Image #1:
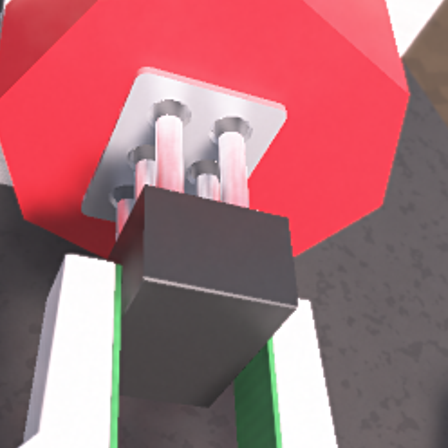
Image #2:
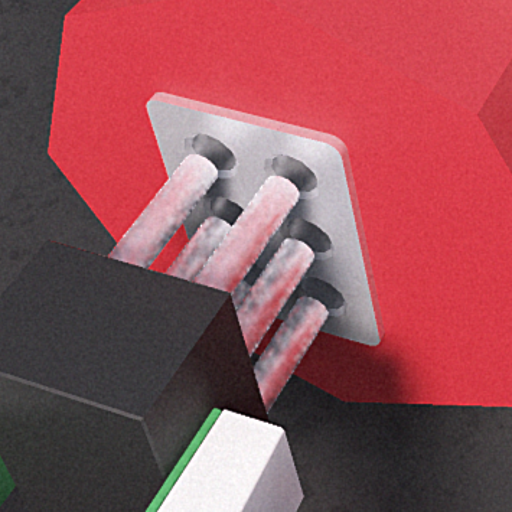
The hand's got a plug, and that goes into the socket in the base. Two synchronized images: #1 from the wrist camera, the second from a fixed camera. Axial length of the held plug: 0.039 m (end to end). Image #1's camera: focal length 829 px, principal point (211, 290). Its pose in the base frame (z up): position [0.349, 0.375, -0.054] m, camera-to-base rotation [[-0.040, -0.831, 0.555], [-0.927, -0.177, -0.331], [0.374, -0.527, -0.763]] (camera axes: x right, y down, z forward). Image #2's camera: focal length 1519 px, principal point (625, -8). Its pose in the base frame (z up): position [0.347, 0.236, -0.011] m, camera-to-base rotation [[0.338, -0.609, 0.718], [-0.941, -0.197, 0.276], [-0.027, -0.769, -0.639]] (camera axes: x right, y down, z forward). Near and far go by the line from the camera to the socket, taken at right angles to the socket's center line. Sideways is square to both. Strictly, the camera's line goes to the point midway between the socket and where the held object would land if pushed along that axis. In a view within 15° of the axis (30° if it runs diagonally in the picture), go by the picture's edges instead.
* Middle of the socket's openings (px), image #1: (177, 166)
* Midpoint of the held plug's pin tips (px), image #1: (177, 175)
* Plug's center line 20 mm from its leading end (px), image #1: (179, 259)
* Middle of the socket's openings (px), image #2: (267, 228)
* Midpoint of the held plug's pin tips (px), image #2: (258, 239)
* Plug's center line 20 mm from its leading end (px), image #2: (176, 356)
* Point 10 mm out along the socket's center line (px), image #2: (228, 283)
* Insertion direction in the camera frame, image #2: [0.34, -0.61, 0.72]
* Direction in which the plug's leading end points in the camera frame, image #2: [0.34, -0.61, 0.72]
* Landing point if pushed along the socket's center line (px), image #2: (267, 228)
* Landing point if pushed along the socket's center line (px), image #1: (177, 166)
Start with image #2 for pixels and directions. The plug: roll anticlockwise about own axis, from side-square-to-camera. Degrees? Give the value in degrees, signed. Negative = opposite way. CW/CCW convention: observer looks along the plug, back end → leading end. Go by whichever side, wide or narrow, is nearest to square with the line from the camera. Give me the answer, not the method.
32
